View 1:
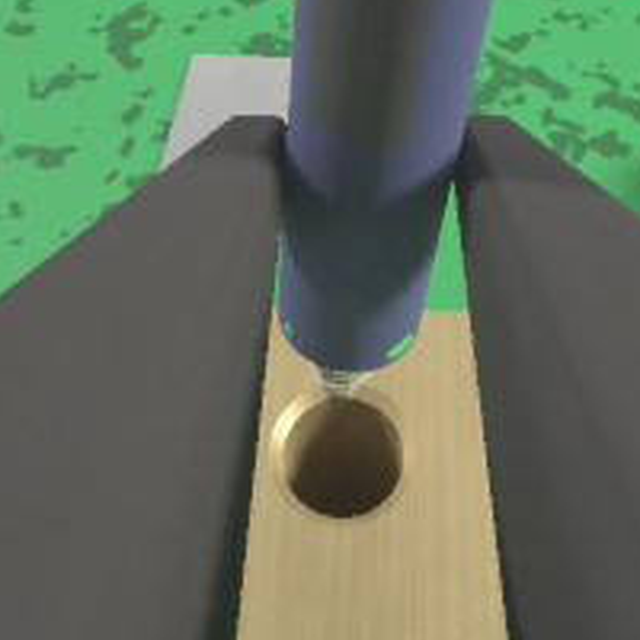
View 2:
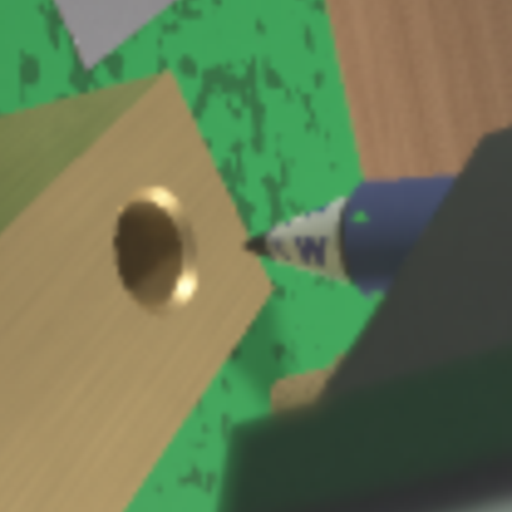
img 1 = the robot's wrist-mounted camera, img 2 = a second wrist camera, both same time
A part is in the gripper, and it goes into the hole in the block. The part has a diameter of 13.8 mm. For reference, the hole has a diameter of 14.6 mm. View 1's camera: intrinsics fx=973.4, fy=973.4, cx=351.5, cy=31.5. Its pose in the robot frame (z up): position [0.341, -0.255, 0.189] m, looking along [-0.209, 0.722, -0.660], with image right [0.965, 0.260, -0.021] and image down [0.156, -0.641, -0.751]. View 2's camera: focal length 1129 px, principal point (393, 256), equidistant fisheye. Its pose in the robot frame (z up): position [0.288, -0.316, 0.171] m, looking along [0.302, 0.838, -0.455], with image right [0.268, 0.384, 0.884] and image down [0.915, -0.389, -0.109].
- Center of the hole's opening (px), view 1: (342, 449)
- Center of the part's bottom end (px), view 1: (336, 399)
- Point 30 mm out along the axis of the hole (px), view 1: (334, 307)
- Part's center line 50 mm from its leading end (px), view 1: (386, 44)
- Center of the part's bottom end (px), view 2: (245, 245)
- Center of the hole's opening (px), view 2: (157, 251)
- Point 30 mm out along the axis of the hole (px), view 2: (352, 223)
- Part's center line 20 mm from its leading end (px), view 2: (394, 238)
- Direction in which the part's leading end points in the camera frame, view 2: [-0.92, 0.04, 0.38]
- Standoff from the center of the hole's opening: 1.55 cm
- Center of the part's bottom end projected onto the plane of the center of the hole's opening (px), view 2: (150, 259)
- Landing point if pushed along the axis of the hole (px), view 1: (340, 465)

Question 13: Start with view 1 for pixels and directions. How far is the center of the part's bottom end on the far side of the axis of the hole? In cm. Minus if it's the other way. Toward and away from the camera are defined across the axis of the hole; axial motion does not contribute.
-0.19

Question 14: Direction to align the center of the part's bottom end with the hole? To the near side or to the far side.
Far side

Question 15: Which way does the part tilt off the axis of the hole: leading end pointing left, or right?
Left

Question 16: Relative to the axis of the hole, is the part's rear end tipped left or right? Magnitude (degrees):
Right, 6°

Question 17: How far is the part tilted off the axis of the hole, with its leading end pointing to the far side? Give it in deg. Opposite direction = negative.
-1
